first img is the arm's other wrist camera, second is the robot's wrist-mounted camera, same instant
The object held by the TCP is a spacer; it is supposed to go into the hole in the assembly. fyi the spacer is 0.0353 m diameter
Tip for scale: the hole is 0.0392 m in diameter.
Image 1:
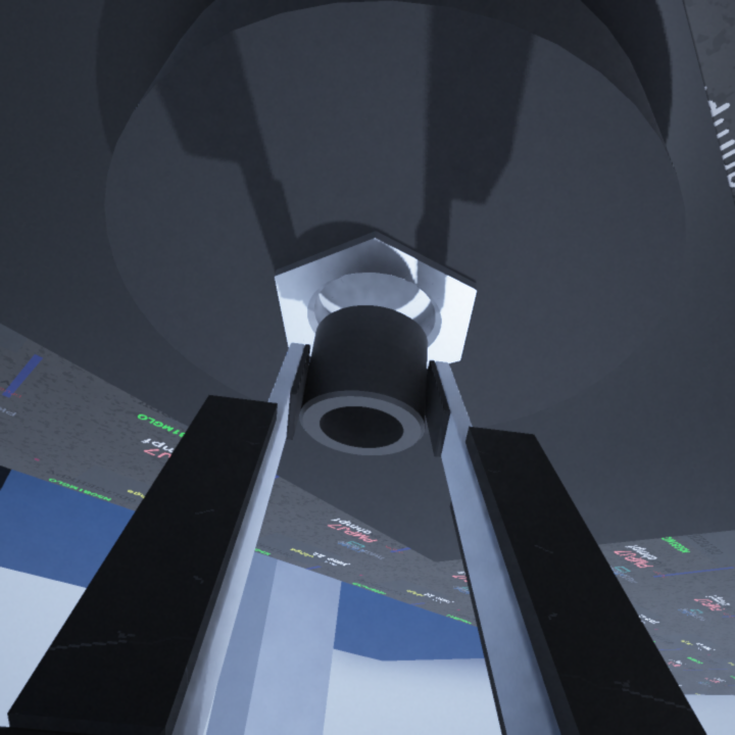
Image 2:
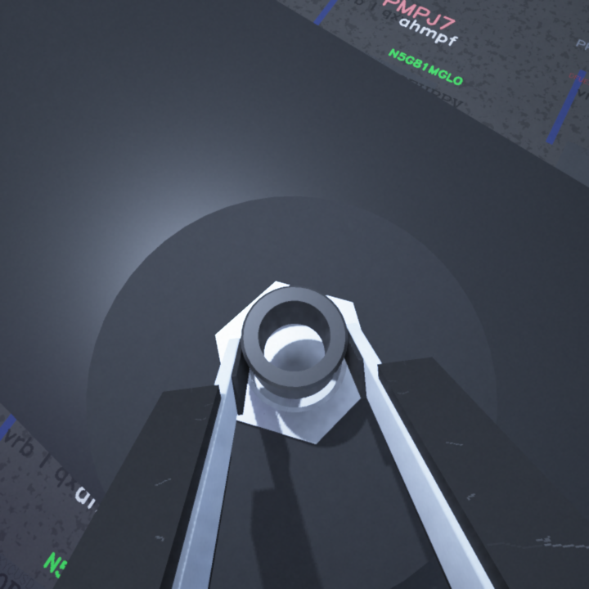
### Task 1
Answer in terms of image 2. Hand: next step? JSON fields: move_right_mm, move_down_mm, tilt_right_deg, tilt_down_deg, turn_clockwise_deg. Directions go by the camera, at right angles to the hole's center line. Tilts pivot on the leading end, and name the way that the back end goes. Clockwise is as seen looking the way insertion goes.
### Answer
{"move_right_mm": 0.0, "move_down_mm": 0.3, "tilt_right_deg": 0, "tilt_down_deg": 0, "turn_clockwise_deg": 0}
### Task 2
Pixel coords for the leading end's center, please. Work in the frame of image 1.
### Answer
(371, 343)
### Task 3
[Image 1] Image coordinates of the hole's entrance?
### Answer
(373, 321)
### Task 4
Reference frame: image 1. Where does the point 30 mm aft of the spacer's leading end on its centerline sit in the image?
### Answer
(361, 427)
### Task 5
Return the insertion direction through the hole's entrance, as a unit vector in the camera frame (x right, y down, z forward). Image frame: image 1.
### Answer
[0.10, -0.81, 0.58]
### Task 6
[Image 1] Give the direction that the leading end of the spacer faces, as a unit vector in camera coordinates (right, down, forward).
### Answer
[0.10, -0.81, 0.58]
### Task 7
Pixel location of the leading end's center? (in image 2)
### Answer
(294, 353)
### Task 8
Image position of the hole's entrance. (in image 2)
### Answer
(294, 357)
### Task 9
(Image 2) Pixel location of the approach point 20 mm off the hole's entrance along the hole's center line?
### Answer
(294, 347)
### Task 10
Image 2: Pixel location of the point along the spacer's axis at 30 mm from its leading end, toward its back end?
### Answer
(294, 335)
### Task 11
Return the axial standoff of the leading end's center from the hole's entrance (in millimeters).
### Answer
8.7 mm
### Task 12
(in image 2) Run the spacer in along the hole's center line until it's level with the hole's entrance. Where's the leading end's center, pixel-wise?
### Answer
(294, 357)
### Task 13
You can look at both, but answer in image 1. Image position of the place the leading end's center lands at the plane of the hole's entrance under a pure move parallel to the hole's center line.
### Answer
(373, 322)
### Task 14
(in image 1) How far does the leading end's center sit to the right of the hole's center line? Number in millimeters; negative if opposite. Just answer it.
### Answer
0.0
